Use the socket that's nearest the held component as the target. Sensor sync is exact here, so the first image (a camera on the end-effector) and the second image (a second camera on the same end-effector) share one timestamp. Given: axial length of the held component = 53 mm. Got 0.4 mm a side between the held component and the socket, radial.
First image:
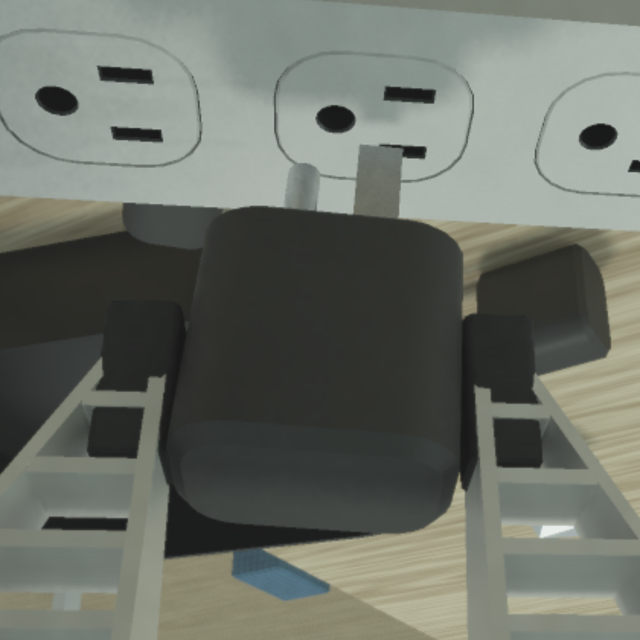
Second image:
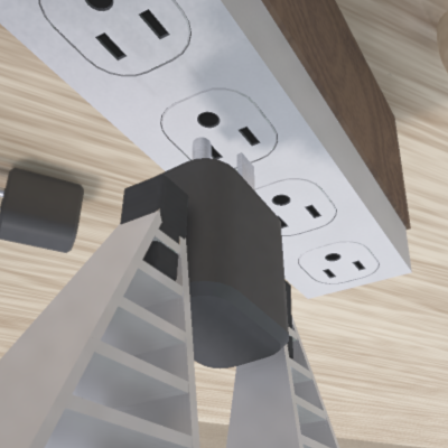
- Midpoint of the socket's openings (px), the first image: [373, 122]
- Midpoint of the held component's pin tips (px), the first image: [344, 175]
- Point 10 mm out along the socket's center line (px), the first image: [373, 171]
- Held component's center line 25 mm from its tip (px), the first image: [330, 308]
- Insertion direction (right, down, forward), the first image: [-0.03, -0.89, 0.46]
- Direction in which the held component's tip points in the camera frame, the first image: [0.02, -0.85, 0.53]
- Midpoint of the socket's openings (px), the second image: [220, 133]
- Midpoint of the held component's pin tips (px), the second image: [214, 156]
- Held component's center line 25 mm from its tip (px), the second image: [214, 232]
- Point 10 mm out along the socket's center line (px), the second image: [219, 161]
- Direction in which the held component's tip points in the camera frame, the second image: [-0.06, -0.84, 0.53]
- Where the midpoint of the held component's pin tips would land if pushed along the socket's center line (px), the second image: [216, 121]
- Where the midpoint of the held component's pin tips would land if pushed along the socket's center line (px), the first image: [345, 113]

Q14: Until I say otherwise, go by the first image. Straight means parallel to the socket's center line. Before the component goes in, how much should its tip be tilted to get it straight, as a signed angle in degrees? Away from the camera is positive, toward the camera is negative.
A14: -4.1°

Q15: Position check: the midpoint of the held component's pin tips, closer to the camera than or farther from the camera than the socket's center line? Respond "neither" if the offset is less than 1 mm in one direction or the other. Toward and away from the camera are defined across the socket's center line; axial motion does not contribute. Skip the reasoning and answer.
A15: Closer

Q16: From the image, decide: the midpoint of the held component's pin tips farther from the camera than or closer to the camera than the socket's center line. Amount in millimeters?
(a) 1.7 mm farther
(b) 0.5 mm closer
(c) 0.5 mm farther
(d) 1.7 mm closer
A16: d

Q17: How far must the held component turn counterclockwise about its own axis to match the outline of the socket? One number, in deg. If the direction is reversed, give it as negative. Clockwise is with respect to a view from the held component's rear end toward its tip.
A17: -0.5

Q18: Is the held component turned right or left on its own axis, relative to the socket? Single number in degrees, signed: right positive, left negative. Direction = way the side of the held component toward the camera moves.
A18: -0.5

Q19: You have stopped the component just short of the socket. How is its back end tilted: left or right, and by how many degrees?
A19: Left, 3.2°

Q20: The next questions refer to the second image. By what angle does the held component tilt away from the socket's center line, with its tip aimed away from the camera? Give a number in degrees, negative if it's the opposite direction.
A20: 5.0

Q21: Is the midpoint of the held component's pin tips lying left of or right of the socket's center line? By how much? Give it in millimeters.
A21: 1.3 mm left

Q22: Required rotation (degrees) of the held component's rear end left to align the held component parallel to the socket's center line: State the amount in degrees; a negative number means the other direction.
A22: 1.3

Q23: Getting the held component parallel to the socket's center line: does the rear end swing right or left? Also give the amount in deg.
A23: 1.3 deg left
